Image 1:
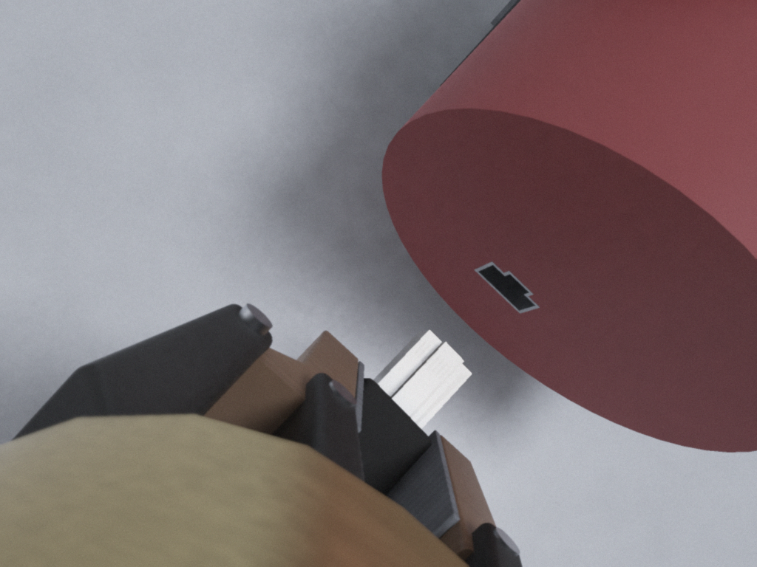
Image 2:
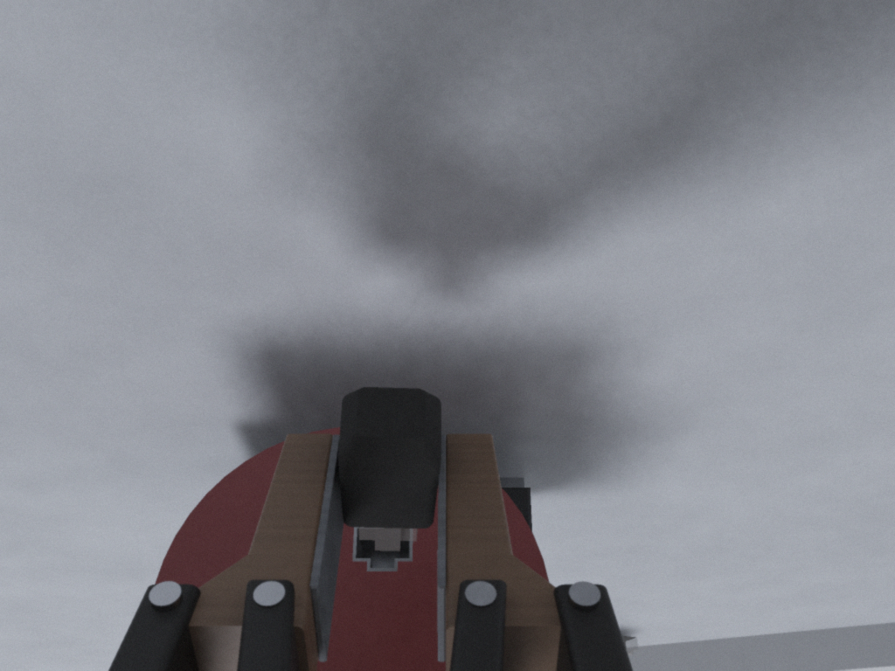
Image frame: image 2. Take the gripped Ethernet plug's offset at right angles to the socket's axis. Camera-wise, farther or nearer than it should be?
Nearer
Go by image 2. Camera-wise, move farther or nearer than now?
Farther
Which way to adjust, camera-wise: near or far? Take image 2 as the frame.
Far.
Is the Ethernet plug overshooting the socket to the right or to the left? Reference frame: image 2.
right
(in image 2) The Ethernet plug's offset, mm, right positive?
2 mm
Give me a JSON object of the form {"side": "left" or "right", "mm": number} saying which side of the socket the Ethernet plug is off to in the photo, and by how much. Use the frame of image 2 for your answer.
{"side": "right", "mm": 2}
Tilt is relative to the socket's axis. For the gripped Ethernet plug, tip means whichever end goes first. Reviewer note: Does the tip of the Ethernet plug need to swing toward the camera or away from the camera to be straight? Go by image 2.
The tip needs to swing 4° away from the camera.
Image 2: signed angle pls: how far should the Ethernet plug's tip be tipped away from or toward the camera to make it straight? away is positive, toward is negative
+4°
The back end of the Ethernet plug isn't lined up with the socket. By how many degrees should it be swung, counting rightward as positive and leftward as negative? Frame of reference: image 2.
-4°
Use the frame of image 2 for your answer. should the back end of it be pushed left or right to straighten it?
left
